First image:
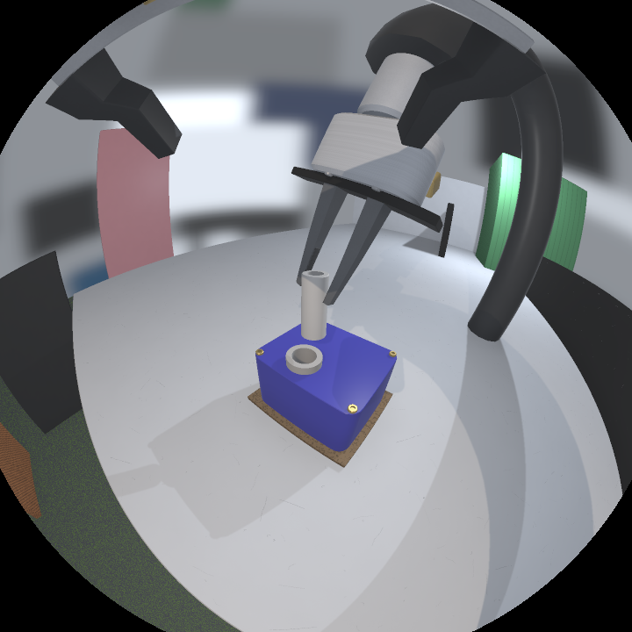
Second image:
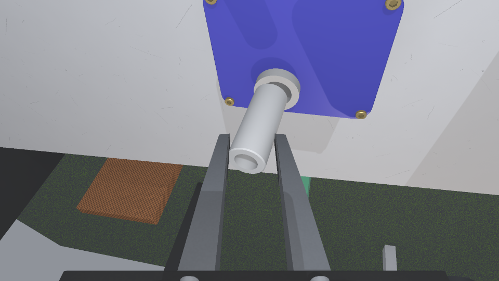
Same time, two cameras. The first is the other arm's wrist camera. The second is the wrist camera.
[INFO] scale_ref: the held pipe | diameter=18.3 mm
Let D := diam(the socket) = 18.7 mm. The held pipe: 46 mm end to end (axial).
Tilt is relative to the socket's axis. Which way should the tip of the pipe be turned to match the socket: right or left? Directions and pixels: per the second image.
Left

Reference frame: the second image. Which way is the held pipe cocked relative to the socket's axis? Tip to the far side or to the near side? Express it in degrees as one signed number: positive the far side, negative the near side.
1

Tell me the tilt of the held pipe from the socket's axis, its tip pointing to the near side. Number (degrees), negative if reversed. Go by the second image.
-1

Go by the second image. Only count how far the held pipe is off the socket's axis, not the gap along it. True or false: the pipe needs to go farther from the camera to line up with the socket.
True

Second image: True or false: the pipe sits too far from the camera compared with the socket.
False

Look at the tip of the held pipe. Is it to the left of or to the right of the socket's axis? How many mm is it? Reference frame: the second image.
Left, 2.5 mm
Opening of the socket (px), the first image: (304, 355)
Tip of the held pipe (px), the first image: (313, 333)
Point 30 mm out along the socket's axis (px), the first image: (305, 321)
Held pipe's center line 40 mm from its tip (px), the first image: (315, 281)
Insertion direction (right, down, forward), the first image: [-0.07, 0.88, 0.48]
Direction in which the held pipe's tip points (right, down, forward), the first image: [-0.04, 0.91, 0.42]
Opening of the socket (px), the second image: (276, 94)
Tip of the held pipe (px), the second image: (270, 97)
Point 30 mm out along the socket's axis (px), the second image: (266, 131)
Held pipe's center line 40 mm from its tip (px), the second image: (249, 152)
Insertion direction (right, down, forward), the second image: [0.22, -0.76, 0.61]
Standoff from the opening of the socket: 14.3 mm
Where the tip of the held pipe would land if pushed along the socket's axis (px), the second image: (275, 80)
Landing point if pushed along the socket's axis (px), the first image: (312, 349)

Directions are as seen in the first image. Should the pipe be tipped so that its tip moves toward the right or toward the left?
Its tip should move toward the left.

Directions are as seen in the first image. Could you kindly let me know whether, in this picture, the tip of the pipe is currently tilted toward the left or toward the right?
The tip is tilted toward the right.
